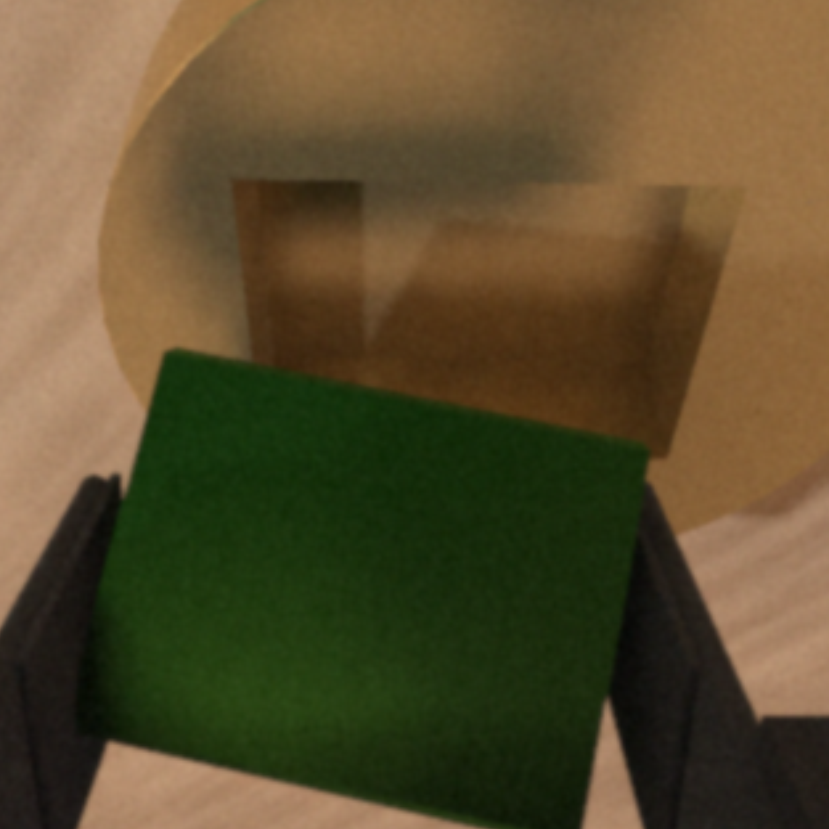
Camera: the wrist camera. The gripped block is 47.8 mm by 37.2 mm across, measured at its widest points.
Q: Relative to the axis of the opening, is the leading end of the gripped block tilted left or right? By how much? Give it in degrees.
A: Right, 13.8 degrees

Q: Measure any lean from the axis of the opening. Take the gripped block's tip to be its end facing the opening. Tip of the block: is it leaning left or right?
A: Right.

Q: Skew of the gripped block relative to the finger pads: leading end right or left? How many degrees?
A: Right, 11.9 degrees

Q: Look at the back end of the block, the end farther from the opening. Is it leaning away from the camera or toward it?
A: Away

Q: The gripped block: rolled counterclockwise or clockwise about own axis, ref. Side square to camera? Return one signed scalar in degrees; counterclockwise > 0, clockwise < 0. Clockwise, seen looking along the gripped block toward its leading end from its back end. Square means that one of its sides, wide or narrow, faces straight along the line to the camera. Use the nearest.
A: 4.7

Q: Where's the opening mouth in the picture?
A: [476, 336]

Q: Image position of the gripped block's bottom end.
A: [412, 432]

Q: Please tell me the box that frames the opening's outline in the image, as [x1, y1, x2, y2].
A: [230, 178, 747, 459]

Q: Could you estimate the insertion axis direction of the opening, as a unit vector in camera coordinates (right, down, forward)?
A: [0.00, -0.75, 0.67]

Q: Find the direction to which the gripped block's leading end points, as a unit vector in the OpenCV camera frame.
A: [0.21, -0.96, 0.19]

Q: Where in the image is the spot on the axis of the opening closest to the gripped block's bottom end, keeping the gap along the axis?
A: [482, 431]

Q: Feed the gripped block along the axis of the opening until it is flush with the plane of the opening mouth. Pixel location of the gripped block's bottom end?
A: [411, 336]
